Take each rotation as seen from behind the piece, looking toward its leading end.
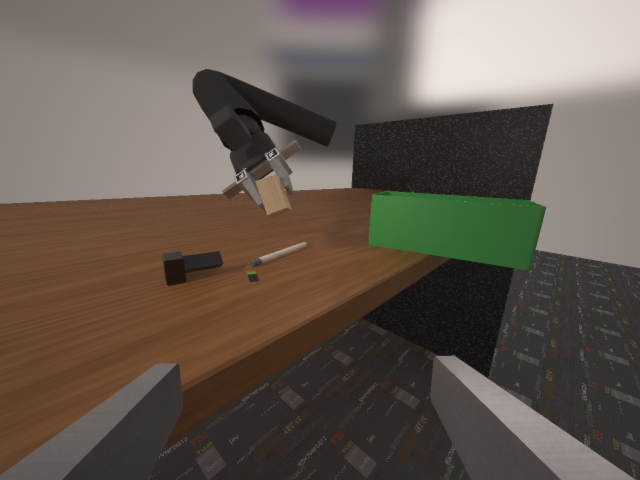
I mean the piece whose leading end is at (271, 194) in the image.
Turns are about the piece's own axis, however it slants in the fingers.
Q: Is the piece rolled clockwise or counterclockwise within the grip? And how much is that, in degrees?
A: Counterclockwise, 14°
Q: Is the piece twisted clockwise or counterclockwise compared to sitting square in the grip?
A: Counterclockwise
